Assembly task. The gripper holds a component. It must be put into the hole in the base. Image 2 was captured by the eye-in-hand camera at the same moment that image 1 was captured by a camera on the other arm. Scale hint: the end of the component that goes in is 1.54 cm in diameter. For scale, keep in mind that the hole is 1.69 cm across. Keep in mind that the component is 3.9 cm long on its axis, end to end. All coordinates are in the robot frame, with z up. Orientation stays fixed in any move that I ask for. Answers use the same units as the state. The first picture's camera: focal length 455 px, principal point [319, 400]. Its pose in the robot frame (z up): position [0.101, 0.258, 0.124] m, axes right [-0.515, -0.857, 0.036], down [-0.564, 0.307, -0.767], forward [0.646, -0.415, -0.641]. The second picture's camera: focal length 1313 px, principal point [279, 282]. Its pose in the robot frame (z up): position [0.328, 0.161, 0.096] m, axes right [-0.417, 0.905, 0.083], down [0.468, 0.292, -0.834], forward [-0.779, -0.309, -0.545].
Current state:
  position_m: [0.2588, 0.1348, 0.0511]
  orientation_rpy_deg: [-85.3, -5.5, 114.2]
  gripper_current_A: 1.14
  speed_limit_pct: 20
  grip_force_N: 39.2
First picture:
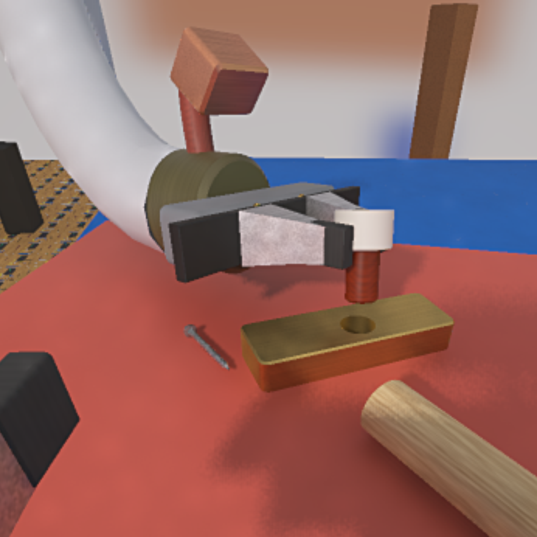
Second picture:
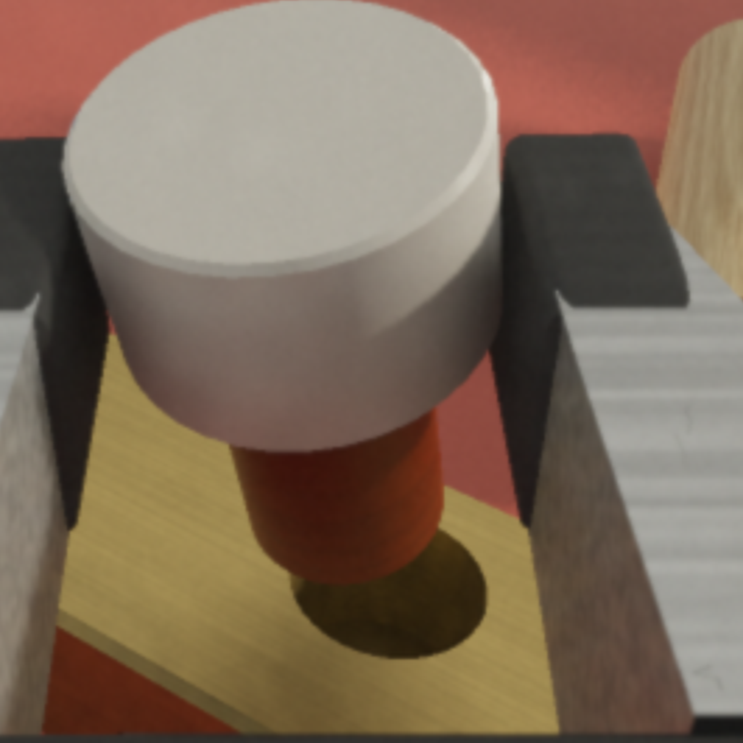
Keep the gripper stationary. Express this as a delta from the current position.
[0.0000, 0.0000, 0.0000]

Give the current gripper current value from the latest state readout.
1.14 A
